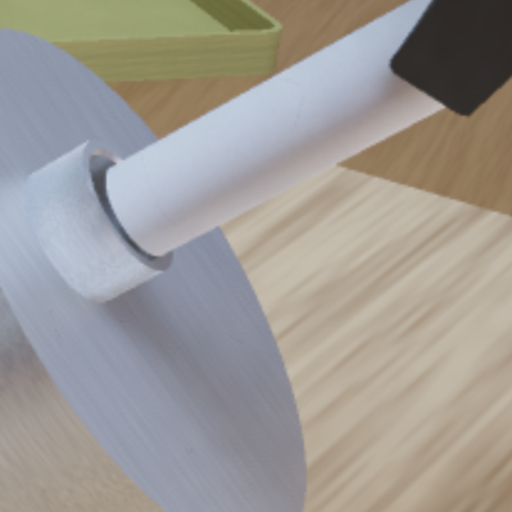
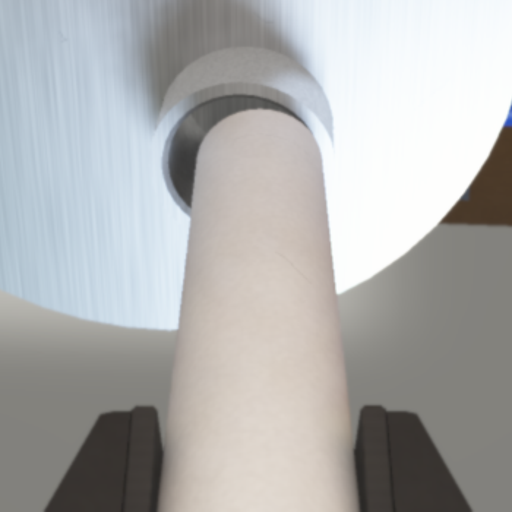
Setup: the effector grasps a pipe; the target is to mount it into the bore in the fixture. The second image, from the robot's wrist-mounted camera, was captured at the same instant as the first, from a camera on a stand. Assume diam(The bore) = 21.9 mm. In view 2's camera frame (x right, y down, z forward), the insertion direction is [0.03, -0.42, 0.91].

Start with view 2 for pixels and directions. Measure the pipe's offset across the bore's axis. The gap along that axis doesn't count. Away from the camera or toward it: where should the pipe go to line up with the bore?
Away from it
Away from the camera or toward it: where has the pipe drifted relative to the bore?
Toward it
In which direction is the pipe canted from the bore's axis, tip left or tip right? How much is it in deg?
left, 2°
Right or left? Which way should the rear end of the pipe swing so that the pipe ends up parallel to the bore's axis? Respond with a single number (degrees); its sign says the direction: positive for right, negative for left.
-2
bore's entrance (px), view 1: [128, 204]
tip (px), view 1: [137, 210]
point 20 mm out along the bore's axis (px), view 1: [221, 152]
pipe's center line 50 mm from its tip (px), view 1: [380, 79]
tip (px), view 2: [259, 166]
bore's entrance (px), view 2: [241, 167]
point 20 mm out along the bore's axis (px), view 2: [232, 241]
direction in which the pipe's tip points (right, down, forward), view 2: [-0.02, -0.42, 0.91]
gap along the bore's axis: 1.8 mm
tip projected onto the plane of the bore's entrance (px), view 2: [260, 160]
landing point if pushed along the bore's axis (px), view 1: [129, 215]
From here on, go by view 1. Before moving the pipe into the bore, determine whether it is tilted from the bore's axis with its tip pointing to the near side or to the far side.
far side
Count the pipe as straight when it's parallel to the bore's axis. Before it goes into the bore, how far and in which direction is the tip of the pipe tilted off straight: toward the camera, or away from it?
2° away from the camera
